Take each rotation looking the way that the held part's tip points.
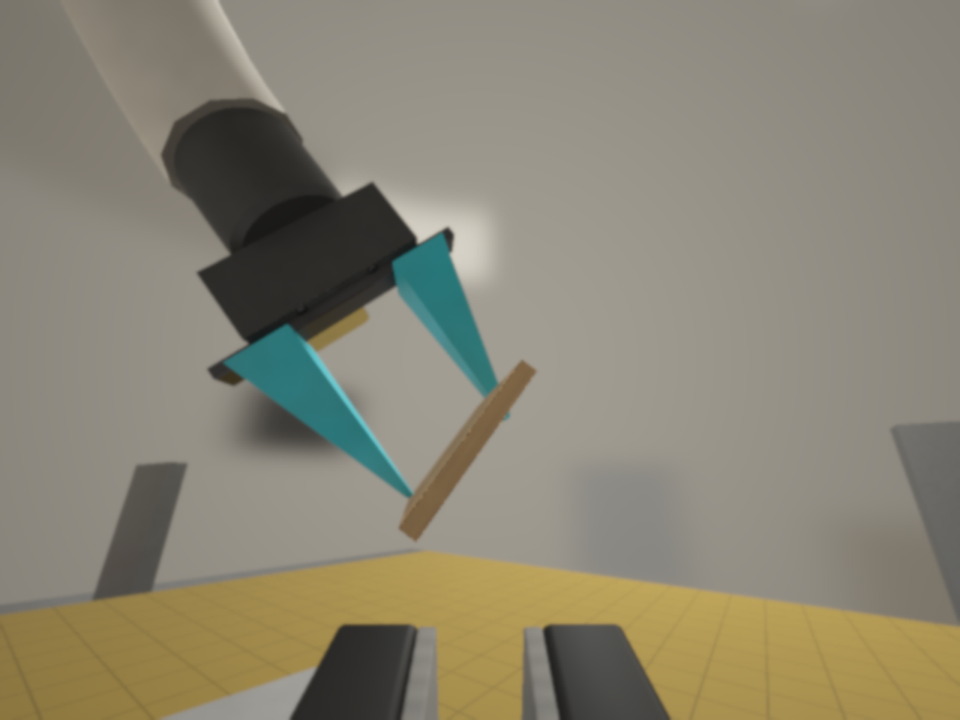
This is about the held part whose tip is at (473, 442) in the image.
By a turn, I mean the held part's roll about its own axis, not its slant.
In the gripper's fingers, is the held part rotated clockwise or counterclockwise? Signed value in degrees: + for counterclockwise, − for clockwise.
-15
